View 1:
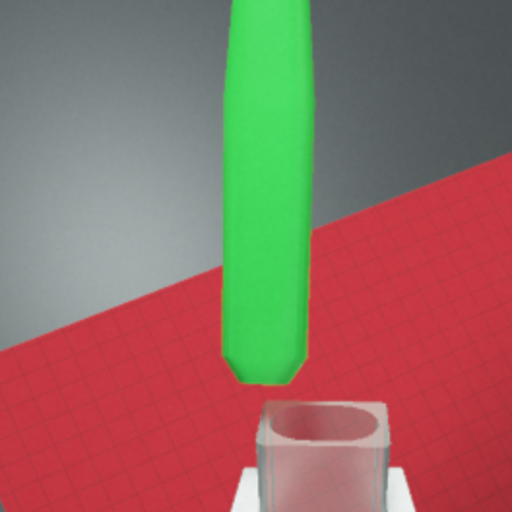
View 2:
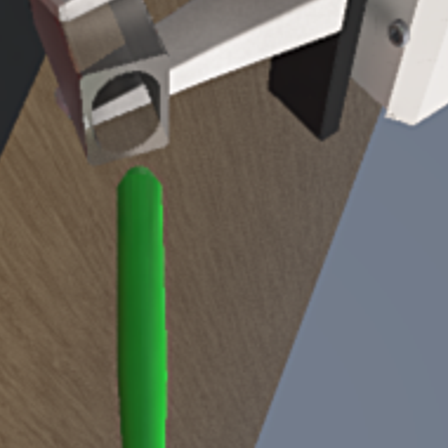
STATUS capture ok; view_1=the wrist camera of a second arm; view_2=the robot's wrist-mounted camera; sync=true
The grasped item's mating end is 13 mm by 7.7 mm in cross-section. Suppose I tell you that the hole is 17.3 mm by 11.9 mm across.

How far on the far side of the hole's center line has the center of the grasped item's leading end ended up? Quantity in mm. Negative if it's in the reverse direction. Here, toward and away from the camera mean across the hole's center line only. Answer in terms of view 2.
9.0
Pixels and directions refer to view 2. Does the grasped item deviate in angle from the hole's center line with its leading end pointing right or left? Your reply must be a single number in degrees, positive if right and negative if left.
16
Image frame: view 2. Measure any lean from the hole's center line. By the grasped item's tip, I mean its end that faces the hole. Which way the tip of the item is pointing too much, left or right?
It points too much to the right.
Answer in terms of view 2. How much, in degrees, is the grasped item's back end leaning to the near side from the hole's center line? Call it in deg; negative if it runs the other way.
6
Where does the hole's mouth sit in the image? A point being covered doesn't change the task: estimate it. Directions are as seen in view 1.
(324, 422)
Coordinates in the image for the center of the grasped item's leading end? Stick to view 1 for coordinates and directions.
(264, 382)
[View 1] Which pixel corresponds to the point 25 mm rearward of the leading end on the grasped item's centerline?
(267, 214)
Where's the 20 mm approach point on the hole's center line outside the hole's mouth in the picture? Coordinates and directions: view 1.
(325, 300)
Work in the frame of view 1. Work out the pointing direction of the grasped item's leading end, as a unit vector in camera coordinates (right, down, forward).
[-0.04, 0.98, 0.21]
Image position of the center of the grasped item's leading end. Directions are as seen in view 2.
(138, 182)
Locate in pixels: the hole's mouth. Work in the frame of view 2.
(127, 113)
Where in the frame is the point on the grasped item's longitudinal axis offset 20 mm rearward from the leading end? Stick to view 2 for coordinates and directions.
(140, 277)
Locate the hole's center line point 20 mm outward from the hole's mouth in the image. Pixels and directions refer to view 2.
(165, 204)
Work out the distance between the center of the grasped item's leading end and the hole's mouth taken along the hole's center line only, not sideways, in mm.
6.6
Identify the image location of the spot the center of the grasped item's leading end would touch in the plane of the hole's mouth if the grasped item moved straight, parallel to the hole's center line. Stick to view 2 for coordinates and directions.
(127, 153)
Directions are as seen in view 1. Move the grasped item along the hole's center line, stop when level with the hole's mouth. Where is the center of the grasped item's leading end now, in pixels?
(265, 420)
